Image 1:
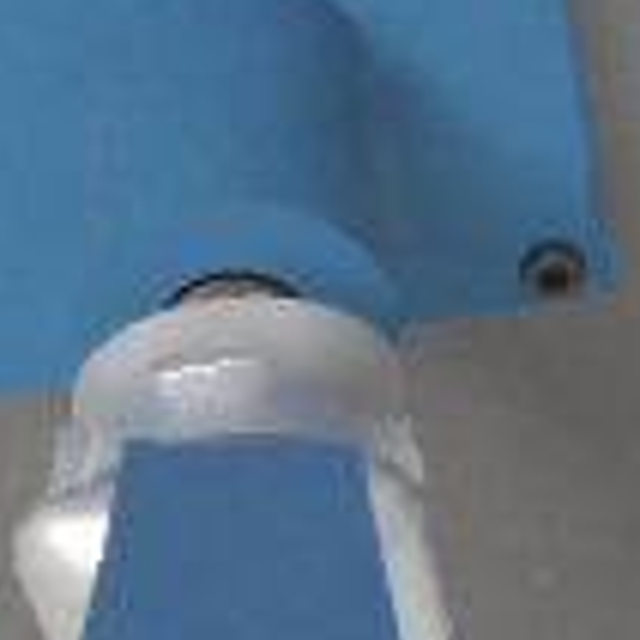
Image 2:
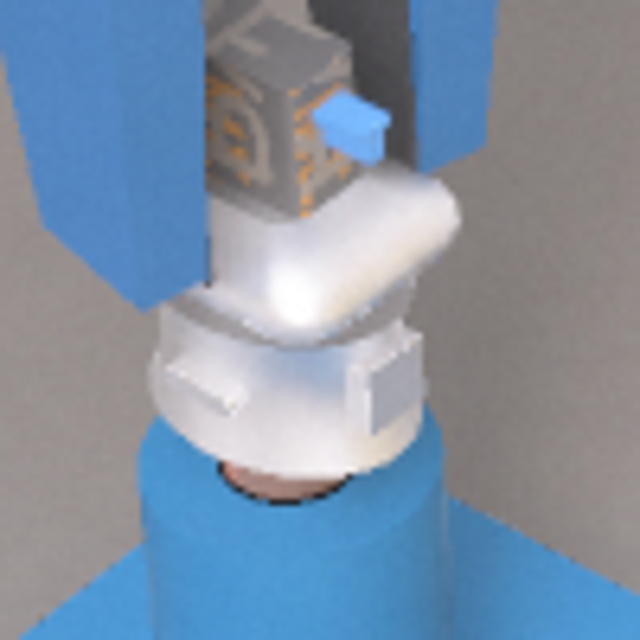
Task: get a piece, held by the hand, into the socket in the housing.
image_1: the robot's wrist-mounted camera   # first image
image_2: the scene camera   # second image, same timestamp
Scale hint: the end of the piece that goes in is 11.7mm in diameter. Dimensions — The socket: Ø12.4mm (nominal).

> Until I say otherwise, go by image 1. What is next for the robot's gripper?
It's lined up and straight, so guide it straight in.
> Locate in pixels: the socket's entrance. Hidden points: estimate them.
(236, 331)
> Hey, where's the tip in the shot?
(236, 332)
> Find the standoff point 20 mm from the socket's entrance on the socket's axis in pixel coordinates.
(234, 524)
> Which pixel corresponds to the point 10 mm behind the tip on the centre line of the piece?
(235, 424)
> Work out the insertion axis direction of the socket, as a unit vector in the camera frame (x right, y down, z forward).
[0.03, -0.59, 0.81]
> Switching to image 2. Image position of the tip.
(290, 455)
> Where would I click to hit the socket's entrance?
(290, 456)
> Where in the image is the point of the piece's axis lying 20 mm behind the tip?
(275, 269)
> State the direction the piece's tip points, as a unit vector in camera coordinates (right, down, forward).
[0.02, 0.84, 0.55]
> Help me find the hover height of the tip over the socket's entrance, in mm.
0
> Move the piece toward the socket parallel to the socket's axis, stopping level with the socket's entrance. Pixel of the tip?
(290, 456)
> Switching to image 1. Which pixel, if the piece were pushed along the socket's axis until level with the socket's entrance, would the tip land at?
(236, 331)
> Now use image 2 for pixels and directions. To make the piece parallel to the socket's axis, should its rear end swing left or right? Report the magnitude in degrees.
0°
